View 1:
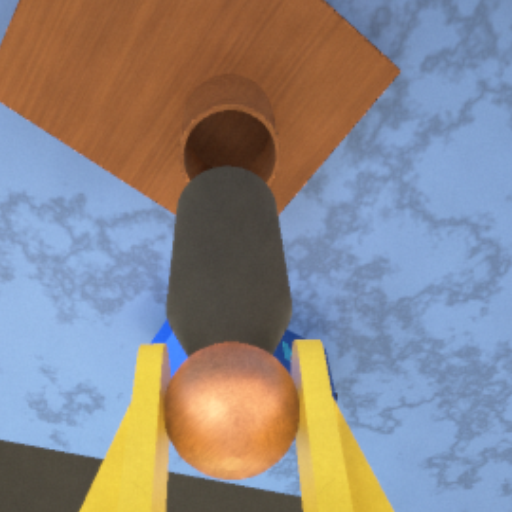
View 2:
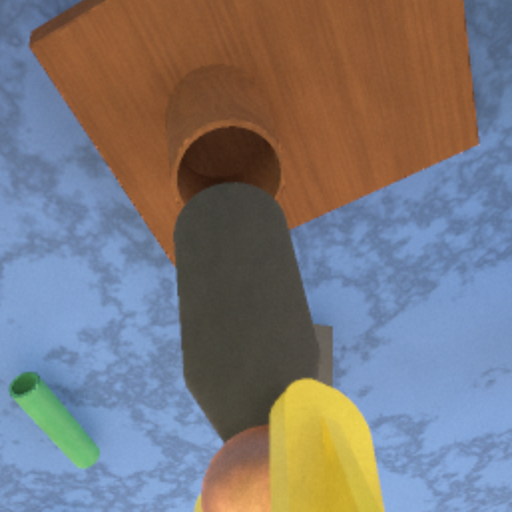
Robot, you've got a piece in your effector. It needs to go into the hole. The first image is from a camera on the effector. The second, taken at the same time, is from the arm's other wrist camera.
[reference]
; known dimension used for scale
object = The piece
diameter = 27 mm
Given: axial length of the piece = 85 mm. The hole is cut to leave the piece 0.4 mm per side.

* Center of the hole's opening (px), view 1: [229, 158]
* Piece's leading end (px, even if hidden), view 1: [226, 214]
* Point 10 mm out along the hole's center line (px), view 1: [230, 171]
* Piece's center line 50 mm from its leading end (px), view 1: [229, 330]
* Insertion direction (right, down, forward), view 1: [0.01, -0.66, 0.75]
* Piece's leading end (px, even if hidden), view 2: [230, 235]
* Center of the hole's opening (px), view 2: [229, 179]
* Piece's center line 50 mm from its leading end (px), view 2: [256, 394]
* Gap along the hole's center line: 29 mm
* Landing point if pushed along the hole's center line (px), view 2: [218, 169]
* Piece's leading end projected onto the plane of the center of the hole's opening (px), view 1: [225, 171]
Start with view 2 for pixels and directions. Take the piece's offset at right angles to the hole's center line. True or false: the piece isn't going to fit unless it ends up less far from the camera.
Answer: False
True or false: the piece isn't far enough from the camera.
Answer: True
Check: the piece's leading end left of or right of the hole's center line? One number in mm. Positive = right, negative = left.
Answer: -2
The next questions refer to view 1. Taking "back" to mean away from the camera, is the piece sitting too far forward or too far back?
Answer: too far back
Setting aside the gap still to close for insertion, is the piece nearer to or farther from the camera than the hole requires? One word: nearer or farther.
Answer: farther
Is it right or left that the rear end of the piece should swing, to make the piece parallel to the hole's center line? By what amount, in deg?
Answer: 0°
